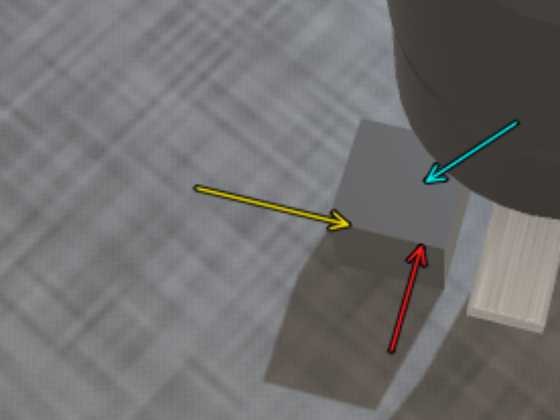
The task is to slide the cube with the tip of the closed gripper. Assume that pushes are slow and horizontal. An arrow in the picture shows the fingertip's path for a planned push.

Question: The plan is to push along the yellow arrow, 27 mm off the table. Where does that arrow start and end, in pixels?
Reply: From (196, 188) to (347, 224)

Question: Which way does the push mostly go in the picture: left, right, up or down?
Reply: right

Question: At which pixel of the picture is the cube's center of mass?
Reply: (403, 206)

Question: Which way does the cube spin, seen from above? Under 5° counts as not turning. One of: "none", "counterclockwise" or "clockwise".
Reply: counterclockwise
